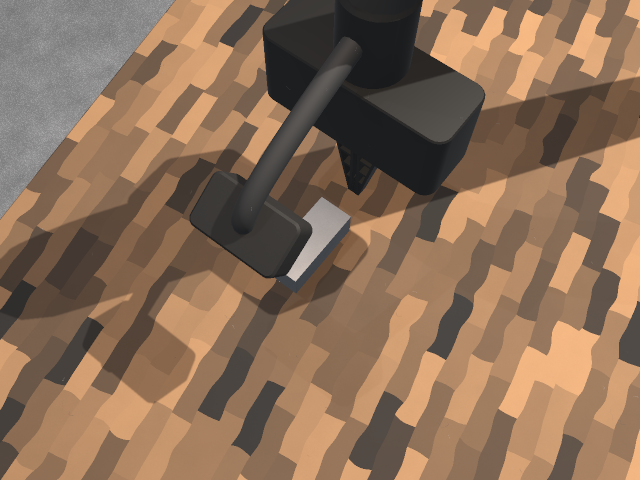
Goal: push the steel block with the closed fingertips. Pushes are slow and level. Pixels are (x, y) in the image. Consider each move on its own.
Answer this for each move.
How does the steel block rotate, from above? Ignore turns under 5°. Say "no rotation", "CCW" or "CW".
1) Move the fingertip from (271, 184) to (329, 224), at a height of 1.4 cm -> CW
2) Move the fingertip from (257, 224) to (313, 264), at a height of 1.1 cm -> CCW
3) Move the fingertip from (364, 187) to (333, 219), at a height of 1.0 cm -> no rotation
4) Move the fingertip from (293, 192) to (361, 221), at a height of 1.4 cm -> CW
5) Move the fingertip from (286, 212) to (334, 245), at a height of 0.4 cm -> CW
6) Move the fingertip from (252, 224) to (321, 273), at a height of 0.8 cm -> CCW
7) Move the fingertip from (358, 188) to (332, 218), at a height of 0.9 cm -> no rotation
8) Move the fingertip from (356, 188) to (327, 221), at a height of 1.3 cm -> no rotation
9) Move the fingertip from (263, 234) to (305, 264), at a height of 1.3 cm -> CCW
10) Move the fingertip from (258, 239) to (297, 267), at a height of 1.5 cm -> CCW
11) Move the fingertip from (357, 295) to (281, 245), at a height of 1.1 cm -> CW
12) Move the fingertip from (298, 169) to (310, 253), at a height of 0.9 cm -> CW
